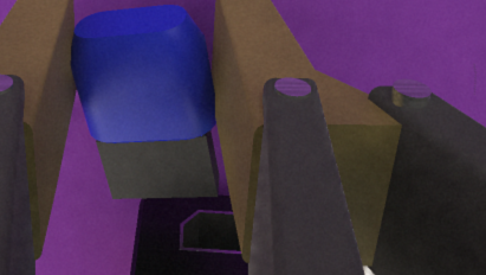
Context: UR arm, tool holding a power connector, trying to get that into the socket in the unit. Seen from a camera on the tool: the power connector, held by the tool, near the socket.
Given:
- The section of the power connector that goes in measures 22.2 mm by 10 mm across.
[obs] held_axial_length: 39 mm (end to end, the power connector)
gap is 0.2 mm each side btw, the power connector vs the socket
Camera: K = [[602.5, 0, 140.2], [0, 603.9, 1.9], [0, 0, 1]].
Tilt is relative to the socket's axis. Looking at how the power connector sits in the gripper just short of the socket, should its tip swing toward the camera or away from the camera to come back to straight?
Its tip should swing 3° toward the camera.
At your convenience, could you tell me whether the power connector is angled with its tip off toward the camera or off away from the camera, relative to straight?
Away
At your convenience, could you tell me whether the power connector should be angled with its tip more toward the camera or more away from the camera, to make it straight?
Toward
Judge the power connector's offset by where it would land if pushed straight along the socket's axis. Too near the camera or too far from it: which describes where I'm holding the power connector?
Too far from it.
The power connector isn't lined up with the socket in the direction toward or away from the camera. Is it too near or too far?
Too far
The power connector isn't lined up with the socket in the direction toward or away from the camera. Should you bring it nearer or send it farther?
Nearer
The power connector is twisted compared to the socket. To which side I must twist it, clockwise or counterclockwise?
Counterclockwise
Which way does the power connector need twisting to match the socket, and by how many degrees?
Counterclockwise, 5°
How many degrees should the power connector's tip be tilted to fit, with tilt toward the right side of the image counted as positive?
-11°
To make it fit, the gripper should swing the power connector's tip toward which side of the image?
Left
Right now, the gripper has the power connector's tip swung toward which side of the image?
Right
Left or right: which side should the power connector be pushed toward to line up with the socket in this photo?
right
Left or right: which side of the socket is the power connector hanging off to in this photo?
left
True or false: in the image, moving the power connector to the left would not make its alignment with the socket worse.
False
